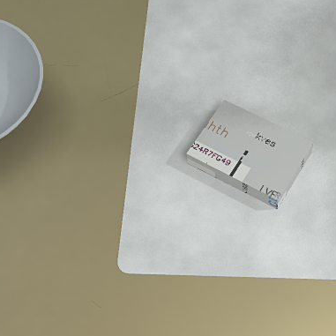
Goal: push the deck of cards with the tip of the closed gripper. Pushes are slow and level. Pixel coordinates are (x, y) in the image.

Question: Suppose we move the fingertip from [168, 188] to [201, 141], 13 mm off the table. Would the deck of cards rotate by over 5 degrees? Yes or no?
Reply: Yes
